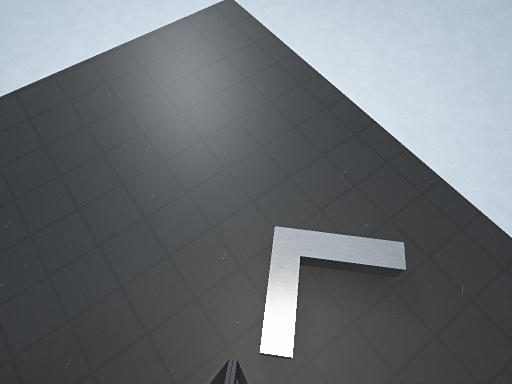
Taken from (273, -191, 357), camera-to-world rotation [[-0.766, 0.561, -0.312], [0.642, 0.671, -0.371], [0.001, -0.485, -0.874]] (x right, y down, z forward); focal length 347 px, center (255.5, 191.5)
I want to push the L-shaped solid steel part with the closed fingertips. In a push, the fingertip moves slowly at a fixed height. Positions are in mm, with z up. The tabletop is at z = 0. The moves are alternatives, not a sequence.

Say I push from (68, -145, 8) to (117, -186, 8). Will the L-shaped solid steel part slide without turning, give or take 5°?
Yes

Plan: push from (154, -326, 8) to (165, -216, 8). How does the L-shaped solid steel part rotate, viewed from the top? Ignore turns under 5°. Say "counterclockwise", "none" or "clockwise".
counterclockwise

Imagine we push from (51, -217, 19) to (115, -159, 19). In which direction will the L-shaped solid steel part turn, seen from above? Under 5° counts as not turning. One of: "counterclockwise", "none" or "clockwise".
clockwise

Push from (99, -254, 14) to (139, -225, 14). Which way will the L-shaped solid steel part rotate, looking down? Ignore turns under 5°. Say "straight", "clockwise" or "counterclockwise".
clockwise

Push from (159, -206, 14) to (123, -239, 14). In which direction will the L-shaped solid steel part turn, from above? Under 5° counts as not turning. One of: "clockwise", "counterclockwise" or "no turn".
counterclockwise

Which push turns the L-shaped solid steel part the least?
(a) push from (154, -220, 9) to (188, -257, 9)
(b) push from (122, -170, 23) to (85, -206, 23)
(a)

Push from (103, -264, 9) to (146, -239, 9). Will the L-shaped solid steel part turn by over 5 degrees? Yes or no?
No

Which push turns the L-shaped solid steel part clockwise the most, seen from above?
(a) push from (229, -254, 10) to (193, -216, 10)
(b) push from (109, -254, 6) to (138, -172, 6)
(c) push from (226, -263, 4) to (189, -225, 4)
(b)
